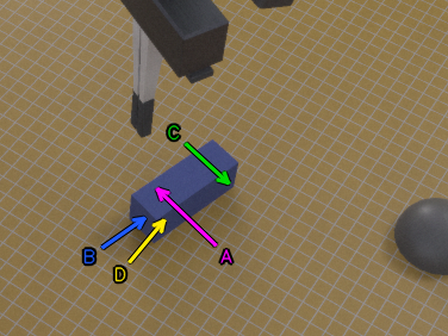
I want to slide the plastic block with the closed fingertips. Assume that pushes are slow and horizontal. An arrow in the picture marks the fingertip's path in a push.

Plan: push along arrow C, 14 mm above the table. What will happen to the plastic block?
It slides, and turns clockwise by about 40° (seen from above).
